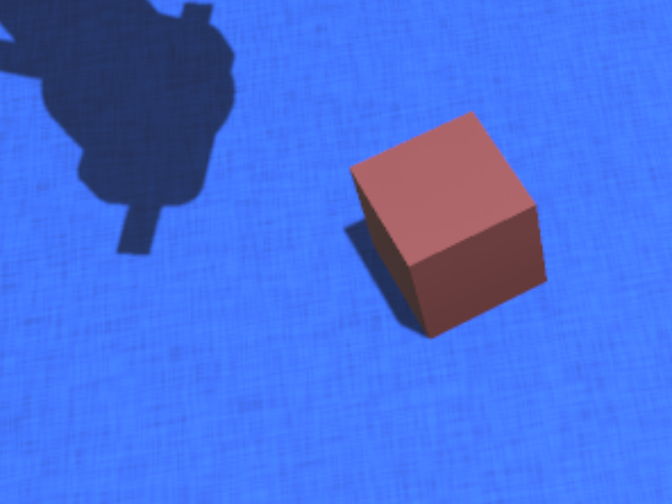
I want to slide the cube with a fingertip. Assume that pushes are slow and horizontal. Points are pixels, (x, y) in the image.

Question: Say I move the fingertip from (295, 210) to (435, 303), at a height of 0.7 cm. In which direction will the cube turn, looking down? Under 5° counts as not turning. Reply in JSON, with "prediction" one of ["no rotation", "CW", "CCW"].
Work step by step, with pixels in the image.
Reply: In the image, it goes mostly right.
The center of mass is at (450, 225). Projected to the push's height, it's at (457, 252).
The push's line passes below the center of mass.
Pushing right, below the center of mass, turns it counterclockwise.
Answer: {"prediction": "CCW"}
